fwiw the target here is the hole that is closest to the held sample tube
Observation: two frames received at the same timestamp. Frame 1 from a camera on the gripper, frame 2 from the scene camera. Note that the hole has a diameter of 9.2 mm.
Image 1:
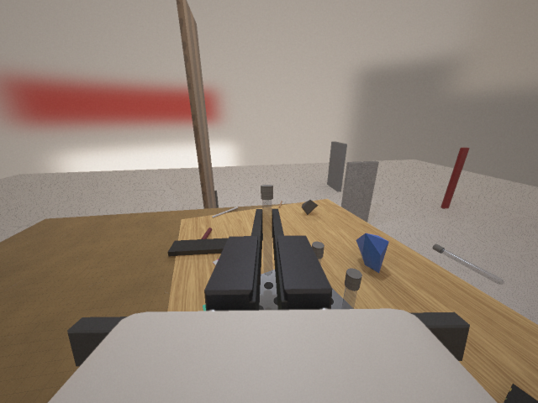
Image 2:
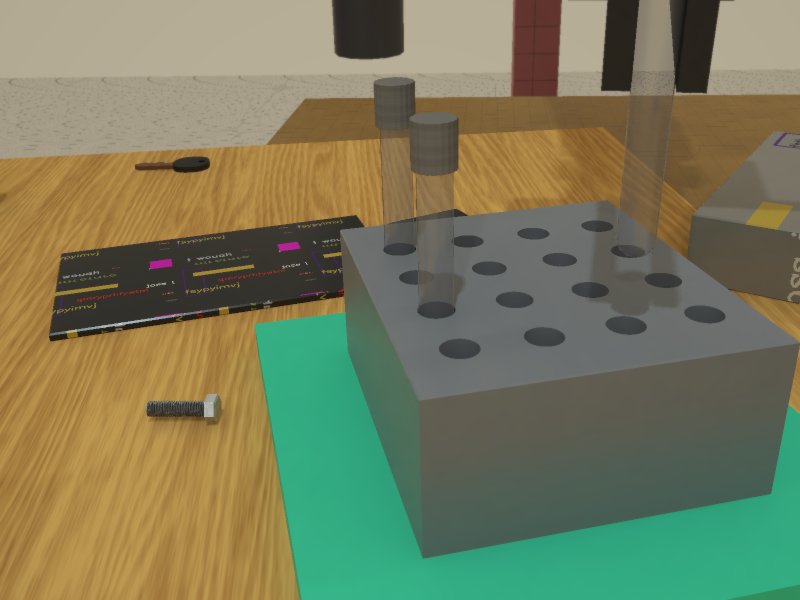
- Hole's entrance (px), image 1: x=268, y=285
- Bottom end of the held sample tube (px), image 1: x=268, y=274
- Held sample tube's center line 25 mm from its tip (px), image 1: x=267, y=249
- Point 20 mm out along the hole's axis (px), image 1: x=268, y=269
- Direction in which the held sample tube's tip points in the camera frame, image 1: [0.01, 0.98, 0.20]
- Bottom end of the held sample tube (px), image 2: x=634, y=254
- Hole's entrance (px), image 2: x=626, y=325
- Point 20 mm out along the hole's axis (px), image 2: x=633, y=244
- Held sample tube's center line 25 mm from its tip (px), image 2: x=645, y=152
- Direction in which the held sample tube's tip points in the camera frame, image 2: [0.06, 0.81, 0.58]
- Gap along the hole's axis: 16.3 mm
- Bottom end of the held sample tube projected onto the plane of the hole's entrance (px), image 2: x=628, y=319
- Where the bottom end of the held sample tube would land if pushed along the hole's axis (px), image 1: x=268, y=288
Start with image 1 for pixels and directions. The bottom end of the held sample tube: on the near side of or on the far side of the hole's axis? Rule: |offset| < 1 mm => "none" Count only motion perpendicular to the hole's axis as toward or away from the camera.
Near side
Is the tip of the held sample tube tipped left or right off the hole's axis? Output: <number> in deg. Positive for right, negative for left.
0
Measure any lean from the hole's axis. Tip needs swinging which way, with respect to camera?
Away from the camera.
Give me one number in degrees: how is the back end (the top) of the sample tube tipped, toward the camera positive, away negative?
-10°
